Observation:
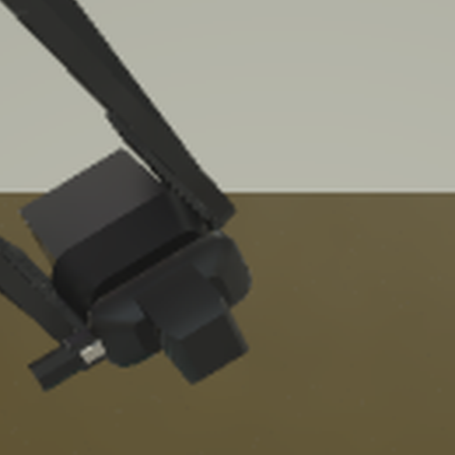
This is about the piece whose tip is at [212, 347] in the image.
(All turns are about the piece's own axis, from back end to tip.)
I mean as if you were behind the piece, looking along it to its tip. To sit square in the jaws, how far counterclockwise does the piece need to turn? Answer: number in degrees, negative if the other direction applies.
-15
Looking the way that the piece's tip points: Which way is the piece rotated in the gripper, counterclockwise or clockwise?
counterclockwise
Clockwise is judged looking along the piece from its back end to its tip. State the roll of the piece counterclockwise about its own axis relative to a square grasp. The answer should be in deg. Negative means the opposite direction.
+15
